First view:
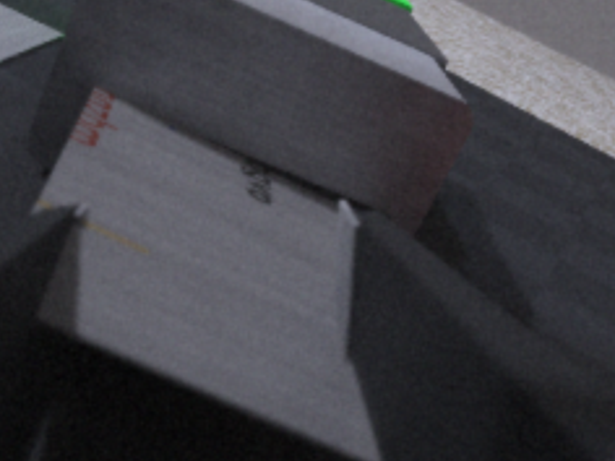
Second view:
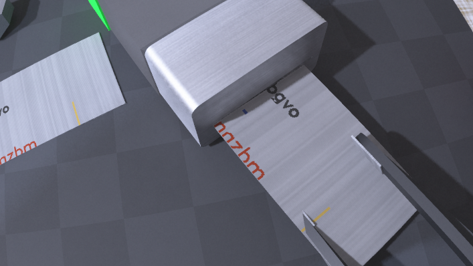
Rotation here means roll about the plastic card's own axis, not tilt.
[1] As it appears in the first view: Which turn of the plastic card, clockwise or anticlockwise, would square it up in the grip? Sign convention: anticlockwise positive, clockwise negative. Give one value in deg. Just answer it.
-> 25
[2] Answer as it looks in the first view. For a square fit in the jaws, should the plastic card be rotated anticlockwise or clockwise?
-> Anticlockwise
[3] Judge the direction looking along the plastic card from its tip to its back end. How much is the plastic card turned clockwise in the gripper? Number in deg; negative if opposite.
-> -25
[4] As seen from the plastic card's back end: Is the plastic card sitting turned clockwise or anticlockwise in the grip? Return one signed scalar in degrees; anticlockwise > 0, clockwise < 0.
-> -25
